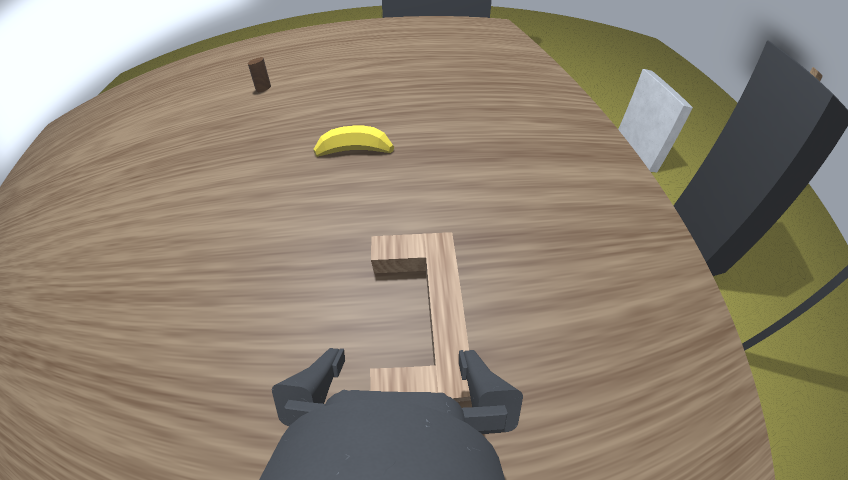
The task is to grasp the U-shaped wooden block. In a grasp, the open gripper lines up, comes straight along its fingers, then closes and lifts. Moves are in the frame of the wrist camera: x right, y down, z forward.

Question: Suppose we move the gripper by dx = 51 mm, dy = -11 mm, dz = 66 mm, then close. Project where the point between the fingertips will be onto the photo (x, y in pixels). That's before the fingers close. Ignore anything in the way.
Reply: [478, 308]

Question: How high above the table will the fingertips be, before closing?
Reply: 7 mm

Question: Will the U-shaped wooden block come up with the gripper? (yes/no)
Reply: no

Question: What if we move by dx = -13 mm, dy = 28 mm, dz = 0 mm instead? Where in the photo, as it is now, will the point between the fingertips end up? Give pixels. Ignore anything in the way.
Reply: [377, 402]

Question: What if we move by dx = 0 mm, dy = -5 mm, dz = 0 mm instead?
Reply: [400, 346]

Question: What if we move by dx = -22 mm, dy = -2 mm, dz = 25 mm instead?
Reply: [366, 338]
